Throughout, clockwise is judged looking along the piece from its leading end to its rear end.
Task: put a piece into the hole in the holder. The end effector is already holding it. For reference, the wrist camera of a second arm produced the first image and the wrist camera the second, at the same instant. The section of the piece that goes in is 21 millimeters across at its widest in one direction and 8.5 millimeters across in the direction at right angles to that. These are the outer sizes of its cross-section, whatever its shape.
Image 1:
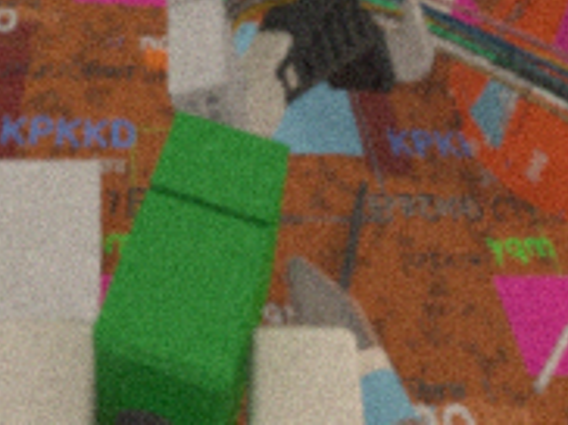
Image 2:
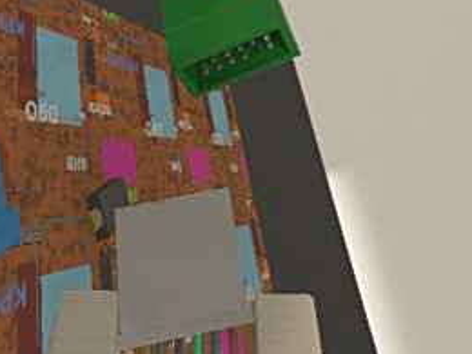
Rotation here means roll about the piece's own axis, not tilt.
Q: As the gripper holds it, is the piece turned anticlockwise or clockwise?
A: Clockwise
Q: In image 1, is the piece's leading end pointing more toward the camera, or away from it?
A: Toward
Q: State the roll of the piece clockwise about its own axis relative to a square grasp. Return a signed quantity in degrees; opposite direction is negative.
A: 4.3
